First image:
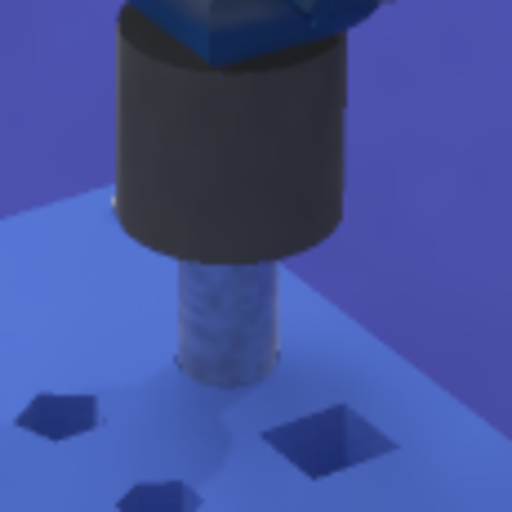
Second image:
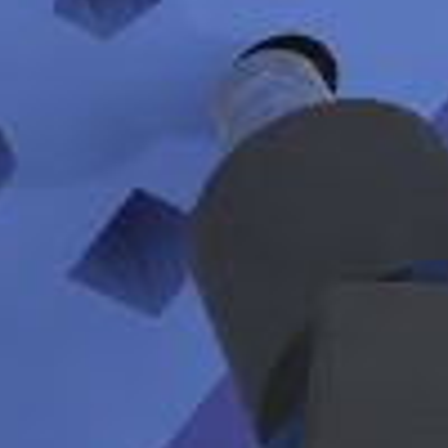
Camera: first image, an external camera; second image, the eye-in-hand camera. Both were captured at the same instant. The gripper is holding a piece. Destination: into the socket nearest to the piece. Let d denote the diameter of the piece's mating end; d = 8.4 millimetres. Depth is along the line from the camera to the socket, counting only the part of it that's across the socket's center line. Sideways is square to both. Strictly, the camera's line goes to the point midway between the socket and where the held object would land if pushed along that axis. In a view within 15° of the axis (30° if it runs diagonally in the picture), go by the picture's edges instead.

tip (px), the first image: [227, 362]
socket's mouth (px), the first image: [227, 357]
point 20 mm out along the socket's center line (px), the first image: [223, 147]
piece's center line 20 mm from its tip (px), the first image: [230, 152]
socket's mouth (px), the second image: [281, 86]
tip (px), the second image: [266, 96]
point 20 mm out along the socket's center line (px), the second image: [365, 247]
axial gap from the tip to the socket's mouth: 0 mm
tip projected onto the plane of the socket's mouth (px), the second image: [265, 94]
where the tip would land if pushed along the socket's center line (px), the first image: [227, 365]
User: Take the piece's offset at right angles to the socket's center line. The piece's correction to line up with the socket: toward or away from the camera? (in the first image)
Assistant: Away
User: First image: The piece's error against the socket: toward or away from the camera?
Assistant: Toward
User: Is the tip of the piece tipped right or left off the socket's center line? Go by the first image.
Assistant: left
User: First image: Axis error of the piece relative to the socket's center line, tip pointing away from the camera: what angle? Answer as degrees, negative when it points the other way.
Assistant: +1
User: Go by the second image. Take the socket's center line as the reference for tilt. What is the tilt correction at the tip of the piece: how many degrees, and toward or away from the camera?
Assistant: 2° away from the camera
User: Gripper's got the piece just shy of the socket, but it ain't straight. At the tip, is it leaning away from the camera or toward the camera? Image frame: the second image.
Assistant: Toward
